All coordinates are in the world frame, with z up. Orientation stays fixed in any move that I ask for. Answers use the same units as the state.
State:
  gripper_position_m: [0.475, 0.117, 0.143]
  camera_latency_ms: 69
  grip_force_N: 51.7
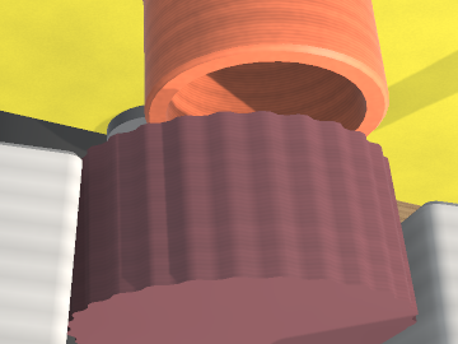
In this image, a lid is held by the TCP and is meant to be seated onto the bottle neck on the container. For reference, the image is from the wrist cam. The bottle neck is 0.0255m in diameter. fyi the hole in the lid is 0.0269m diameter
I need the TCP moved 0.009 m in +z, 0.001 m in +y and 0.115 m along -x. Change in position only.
[-0.115, 0.001, 0.009]
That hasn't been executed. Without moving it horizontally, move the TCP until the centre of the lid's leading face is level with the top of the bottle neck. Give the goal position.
[0.475, 0.117, 0.134]
